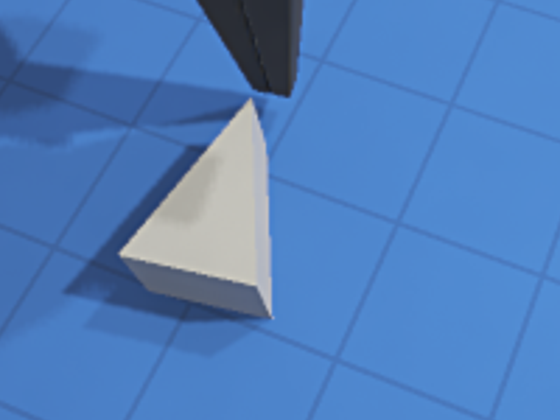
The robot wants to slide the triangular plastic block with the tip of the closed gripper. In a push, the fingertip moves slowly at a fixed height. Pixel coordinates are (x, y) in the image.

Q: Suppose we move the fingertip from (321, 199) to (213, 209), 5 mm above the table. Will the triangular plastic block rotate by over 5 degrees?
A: Yes.
